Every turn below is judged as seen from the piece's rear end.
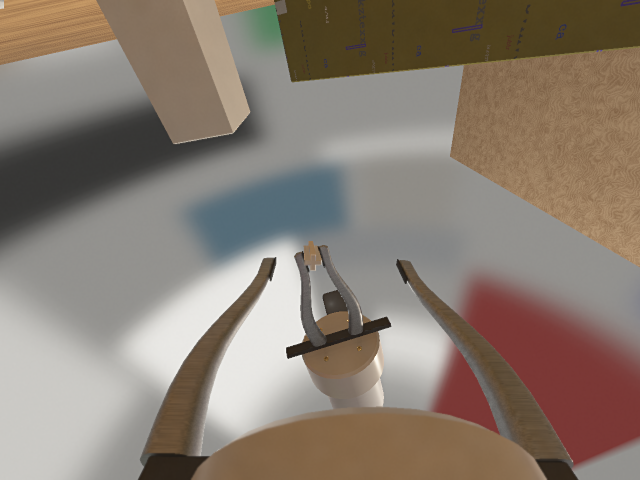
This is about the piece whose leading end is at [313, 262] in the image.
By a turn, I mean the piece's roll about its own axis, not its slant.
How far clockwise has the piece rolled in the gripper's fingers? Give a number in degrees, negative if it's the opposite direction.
-18
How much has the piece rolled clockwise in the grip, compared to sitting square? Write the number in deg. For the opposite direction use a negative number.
-18
